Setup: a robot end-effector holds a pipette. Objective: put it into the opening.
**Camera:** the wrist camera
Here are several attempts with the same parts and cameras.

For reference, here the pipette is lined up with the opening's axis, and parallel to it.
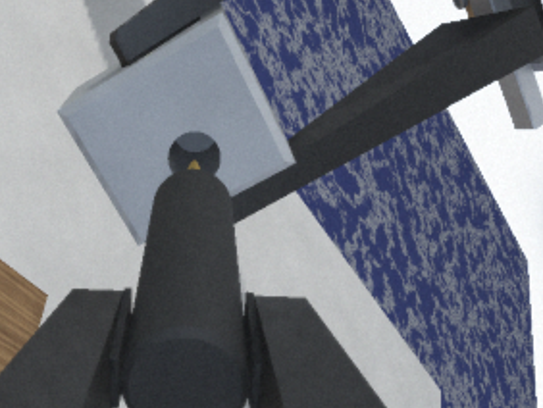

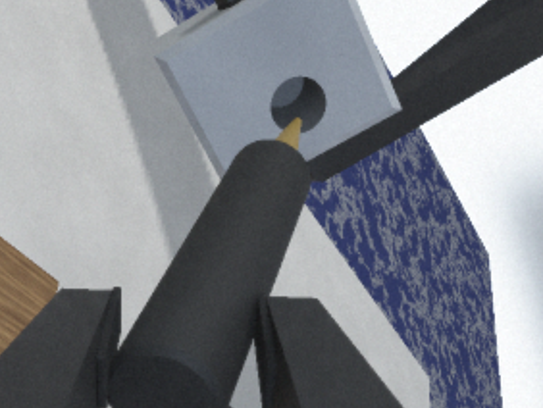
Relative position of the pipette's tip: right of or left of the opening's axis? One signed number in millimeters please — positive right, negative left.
-1.0

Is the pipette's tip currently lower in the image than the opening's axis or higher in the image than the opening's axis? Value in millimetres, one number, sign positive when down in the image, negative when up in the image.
2.3

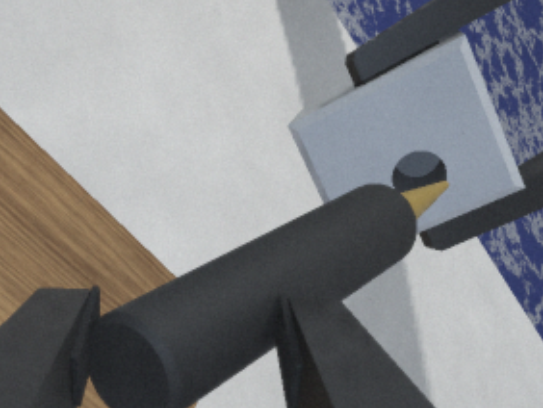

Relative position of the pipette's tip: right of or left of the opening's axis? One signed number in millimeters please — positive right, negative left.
4.4

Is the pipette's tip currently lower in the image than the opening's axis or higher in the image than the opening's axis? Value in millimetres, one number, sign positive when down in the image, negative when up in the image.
-3.3

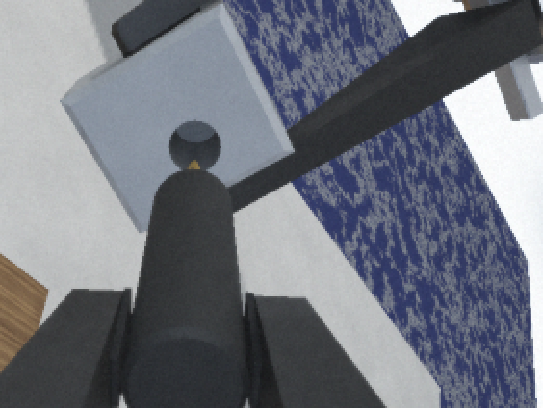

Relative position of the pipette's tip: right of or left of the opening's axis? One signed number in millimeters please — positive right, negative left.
-0.1

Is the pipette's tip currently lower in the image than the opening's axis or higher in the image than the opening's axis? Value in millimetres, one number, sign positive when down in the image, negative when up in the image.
1.6

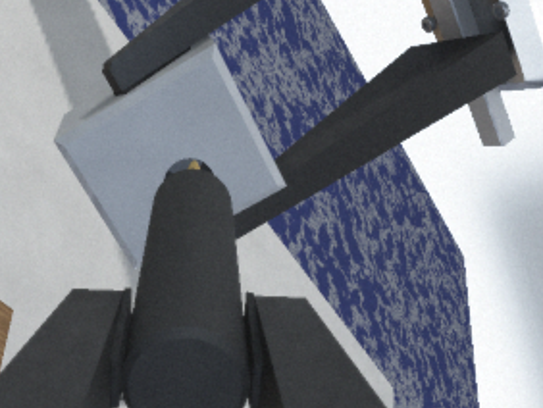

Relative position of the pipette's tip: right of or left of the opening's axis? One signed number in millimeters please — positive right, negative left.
2.2

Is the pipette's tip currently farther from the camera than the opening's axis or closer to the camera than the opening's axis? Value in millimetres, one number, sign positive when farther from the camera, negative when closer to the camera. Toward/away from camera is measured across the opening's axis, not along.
-6.5

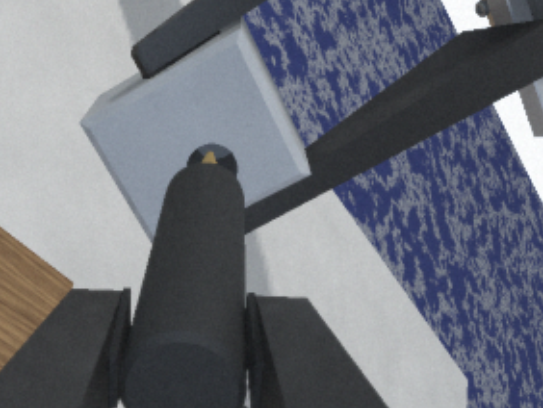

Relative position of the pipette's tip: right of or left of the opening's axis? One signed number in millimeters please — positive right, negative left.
-0.8

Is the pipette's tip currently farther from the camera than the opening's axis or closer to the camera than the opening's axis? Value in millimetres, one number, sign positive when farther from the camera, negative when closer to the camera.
-6.2

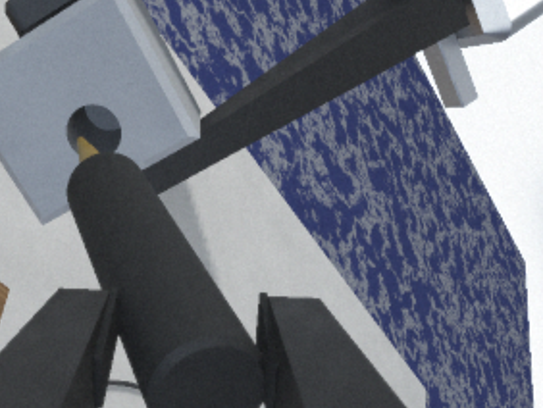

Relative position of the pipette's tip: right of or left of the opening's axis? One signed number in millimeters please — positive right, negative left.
-2.6

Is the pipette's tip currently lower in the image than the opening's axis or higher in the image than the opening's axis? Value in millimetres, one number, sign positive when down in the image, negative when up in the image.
1.1
